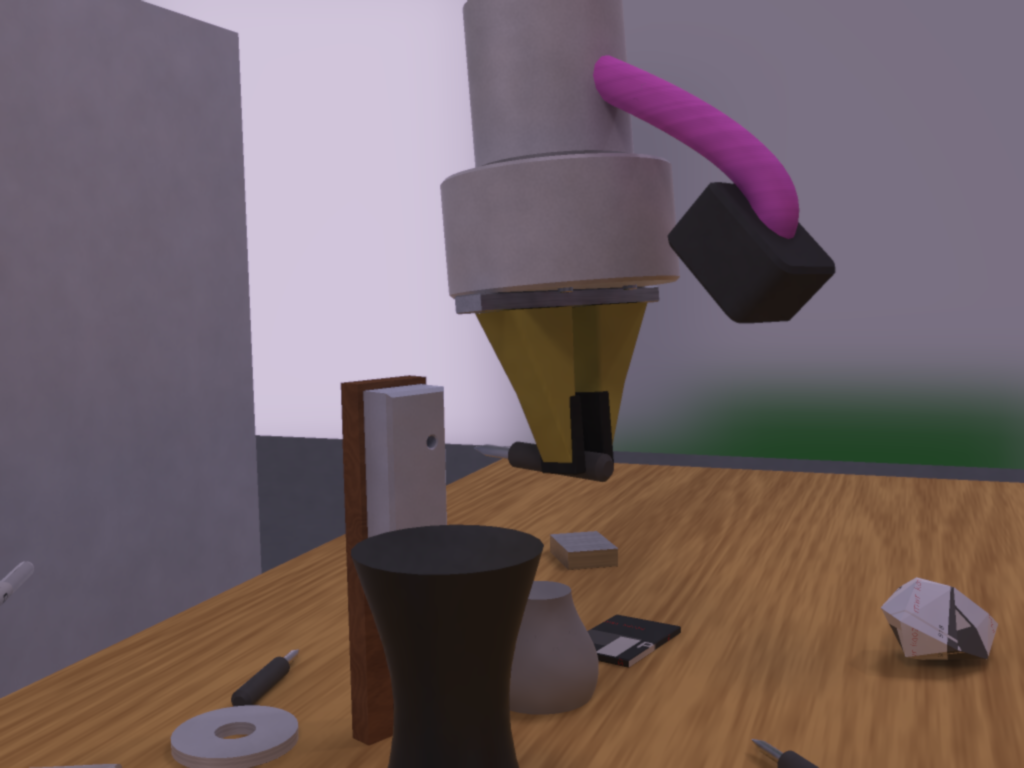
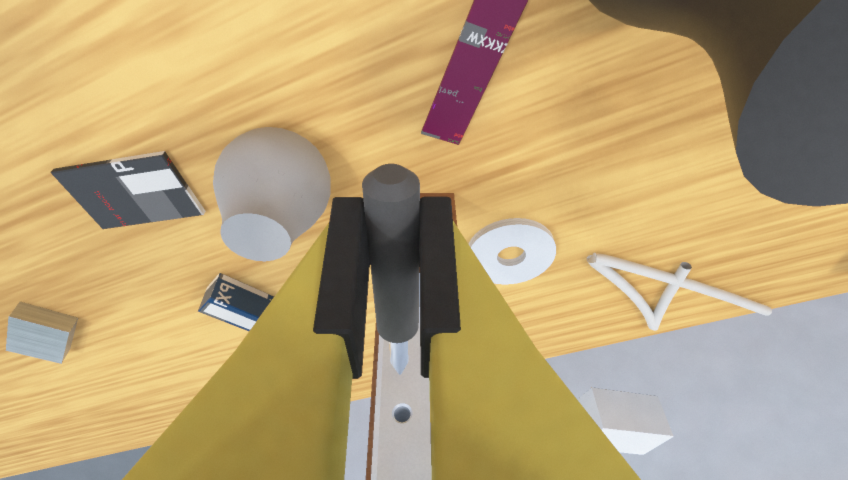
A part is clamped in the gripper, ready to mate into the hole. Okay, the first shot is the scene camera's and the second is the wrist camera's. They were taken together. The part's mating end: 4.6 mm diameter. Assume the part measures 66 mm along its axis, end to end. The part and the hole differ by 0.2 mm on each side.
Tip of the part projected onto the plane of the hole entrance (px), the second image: (402,413)
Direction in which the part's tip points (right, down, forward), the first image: [-0.72, -0.07, 0.69]
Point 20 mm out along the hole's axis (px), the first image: (466,447)
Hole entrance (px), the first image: (432,442)
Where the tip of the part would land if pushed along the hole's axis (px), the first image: (432,441)
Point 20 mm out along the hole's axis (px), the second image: (400,381)
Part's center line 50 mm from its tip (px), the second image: (393,241)
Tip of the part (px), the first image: (474,447)
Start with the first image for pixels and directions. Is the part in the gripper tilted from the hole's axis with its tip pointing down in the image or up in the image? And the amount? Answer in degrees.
0°
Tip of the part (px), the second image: (400,373)
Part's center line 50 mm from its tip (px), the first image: (573,463)
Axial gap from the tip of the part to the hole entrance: 24.5 mm
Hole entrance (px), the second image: (402,413)
